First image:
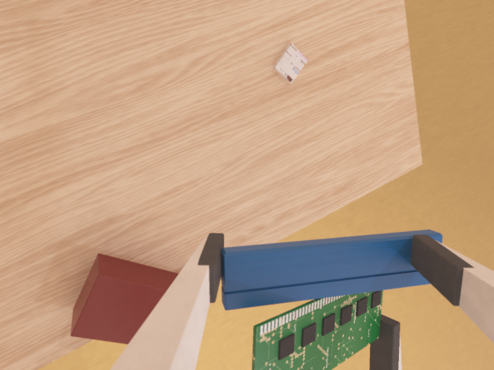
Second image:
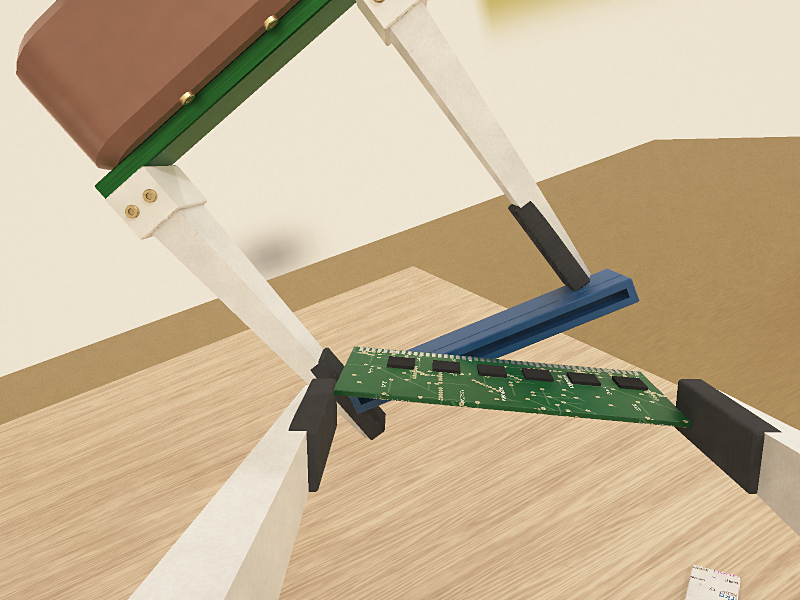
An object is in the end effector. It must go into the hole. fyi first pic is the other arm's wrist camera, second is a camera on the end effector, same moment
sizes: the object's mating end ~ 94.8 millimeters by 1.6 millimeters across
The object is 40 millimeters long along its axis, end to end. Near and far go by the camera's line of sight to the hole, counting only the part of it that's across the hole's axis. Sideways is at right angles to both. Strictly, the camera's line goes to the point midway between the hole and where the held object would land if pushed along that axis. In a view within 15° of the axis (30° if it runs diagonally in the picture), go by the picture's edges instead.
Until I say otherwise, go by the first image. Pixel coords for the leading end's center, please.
(331, 292)
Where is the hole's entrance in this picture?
(336, 291)
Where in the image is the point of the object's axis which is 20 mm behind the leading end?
(328, 333)
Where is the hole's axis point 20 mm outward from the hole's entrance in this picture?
(335, 333)
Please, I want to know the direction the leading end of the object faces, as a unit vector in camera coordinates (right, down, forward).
[0.03, -0.99, -0.14]
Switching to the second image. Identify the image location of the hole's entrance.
(490, 348)
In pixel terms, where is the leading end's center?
(495, 360)
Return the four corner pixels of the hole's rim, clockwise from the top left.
(359, 395), (623, 289), (627, 298), (363, 404)
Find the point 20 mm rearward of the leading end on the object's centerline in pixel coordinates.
(501, 382)
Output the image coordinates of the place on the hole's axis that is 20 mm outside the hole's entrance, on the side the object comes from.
(498, 366)
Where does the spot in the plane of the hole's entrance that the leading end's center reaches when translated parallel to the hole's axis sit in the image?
(494, 359)
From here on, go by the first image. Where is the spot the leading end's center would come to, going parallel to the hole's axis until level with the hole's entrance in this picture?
(331, 288)
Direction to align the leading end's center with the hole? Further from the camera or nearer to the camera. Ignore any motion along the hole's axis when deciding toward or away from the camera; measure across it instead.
Nearer
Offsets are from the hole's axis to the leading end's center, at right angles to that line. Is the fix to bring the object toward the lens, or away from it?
Toward the lens, 4 mm.
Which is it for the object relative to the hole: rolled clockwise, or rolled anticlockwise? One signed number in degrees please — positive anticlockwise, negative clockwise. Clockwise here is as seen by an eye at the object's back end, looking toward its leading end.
-27
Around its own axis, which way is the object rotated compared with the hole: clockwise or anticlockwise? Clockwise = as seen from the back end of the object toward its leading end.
Clockwise
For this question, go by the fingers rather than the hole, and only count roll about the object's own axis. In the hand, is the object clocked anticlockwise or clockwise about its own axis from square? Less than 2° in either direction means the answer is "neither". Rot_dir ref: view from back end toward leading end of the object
Clockwise
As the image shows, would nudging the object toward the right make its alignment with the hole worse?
No
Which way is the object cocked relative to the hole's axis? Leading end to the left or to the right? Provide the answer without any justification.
Right
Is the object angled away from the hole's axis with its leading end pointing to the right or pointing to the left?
Right
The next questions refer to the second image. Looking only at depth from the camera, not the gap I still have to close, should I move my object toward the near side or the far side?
Toward the near side.
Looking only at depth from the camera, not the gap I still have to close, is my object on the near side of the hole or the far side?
It's on the far side.
